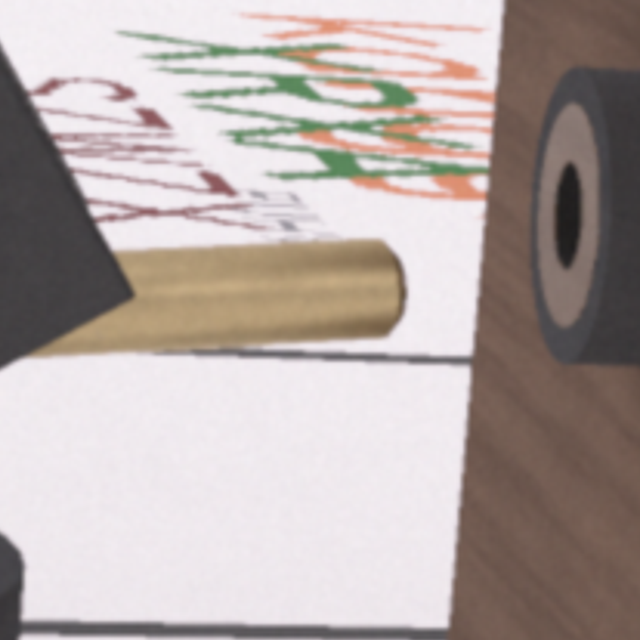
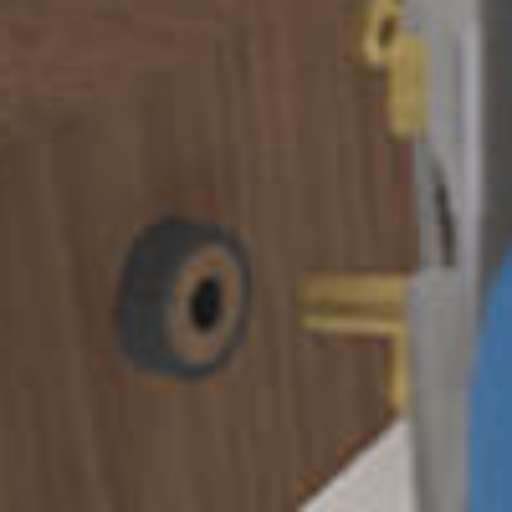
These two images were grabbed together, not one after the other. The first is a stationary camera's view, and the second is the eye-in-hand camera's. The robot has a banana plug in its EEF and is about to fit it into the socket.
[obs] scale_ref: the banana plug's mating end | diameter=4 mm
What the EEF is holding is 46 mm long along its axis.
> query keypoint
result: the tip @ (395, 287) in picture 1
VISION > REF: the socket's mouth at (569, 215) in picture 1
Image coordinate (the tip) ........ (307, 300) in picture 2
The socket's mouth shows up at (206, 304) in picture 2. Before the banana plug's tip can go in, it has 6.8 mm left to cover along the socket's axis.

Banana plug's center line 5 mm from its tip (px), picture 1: (273, 293)
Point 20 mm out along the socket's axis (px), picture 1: (63, 192)
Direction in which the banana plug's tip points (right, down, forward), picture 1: [0.89, -0.07, 0.45]
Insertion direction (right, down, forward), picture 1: [0.93, 0.02, 0.36]
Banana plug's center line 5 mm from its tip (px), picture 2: (367, 303)
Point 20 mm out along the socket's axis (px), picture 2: (446, 356)
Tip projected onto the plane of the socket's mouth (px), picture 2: (230, 284)
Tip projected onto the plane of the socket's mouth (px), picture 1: (563, 294)

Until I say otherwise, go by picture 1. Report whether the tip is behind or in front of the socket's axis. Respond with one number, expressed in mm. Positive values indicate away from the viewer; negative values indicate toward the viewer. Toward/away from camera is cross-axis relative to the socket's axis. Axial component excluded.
0.4

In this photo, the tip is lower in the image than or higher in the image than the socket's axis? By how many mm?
3.1 mm lower

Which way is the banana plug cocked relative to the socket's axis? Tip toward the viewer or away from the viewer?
Away

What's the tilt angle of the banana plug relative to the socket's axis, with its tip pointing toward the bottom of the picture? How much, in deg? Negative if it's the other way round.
-4.9
